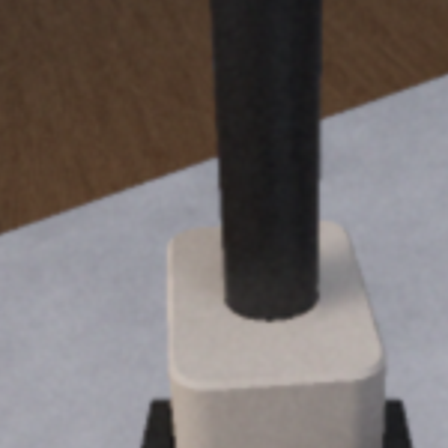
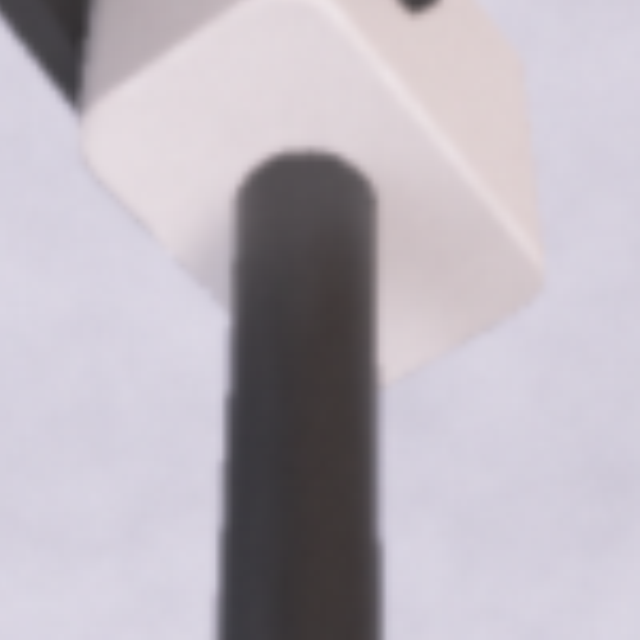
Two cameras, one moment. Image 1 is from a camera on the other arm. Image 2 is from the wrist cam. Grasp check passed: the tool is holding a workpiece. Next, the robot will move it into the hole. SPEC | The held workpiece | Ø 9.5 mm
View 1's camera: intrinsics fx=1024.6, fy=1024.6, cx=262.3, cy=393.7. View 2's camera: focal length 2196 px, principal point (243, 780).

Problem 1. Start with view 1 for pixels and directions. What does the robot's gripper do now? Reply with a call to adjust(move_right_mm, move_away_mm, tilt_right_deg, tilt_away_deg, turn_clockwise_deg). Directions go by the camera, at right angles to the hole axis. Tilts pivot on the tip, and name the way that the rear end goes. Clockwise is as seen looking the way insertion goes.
adjust(0.0, 0.0, 0, 0, 0)
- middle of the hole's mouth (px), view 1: (271, 295)
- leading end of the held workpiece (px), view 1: (271, 294)
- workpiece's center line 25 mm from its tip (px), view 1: (266, 42)
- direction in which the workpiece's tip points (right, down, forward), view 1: [0.02, 0.80, 0.60]
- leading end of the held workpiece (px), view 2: (305, 212)
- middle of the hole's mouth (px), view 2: (305, 210)
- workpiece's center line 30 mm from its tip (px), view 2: (300, 530)
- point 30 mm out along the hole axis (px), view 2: (304, 526)
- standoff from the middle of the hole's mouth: 0.2 mm
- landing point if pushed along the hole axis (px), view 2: (305, 210)
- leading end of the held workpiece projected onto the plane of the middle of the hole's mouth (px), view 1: (271, 295)
